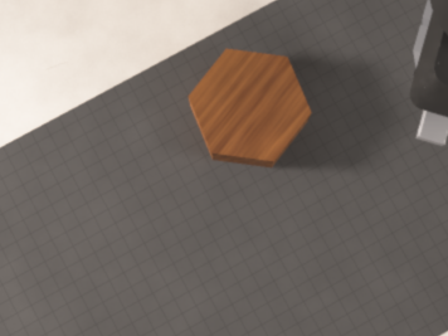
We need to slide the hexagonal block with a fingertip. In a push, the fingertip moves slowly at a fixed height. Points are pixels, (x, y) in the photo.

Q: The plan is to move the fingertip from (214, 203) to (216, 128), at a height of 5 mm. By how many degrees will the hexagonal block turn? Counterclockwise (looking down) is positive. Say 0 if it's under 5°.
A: -21

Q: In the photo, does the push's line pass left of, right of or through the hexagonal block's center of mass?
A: Left of it

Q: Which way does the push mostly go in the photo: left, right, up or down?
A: up
